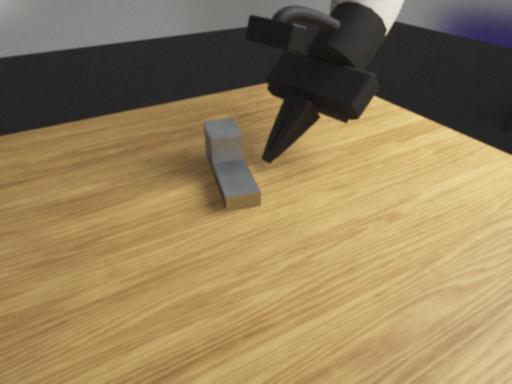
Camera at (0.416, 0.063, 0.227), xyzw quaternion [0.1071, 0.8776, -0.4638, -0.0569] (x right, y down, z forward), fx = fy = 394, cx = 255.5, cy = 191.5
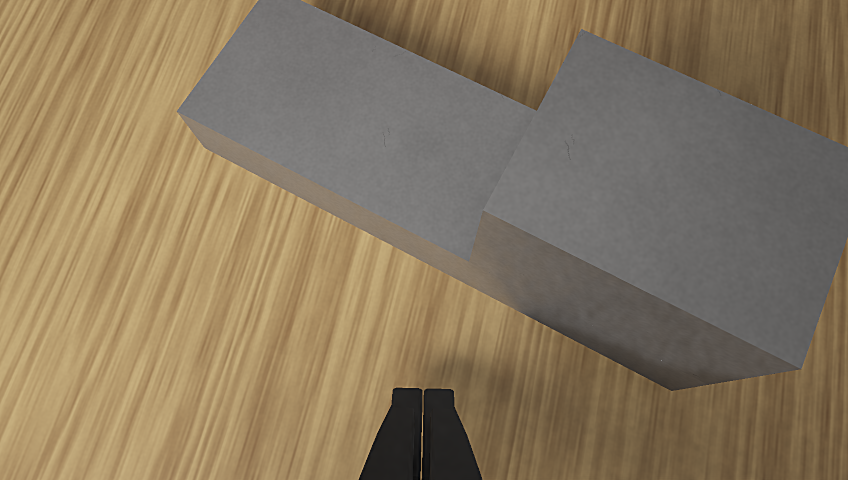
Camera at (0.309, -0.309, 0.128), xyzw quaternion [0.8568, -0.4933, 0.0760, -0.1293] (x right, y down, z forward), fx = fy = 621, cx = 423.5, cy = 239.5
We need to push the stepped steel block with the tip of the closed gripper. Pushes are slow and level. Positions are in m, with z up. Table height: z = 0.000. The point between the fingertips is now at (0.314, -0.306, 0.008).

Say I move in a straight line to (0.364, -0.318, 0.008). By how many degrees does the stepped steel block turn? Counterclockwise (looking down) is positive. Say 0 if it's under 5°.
26

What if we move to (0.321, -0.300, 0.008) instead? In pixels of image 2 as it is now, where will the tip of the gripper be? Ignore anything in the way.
(413, 348)

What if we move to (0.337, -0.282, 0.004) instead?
(380, 241)
